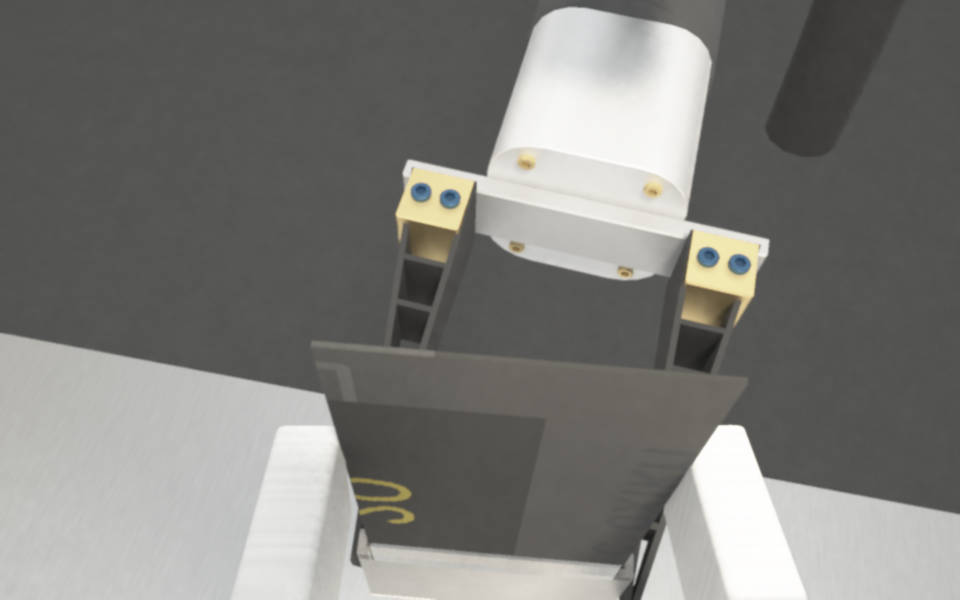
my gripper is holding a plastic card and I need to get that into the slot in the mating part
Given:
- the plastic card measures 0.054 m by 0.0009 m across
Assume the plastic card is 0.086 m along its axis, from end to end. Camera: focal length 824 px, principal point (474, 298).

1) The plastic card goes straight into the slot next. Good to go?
Yes. It's lined up and straight, so slide it straight in.
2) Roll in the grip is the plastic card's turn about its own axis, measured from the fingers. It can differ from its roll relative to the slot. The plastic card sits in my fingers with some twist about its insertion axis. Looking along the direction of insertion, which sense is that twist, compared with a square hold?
Clockwise
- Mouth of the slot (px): (495, 553)
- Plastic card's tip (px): (495, 552)
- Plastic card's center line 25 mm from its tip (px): (501, 515)
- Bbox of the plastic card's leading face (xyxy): [374, 539, 616, 565]
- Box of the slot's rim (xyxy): [371, 538, 620, 568]
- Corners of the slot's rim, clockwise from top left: (372, 538), (620, 560), (620, 568), (371, 545)
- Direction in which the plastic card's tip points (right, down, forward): [-0.02, 0.53, 0.84]
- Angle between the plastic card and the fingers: 68°
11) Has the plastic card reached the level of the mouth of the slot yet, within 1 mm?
Yes
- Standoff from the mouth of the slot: 0.7 mm
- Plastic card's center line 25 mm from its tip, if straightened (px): (501, 514)
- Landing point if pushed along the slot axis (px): (495, 553)
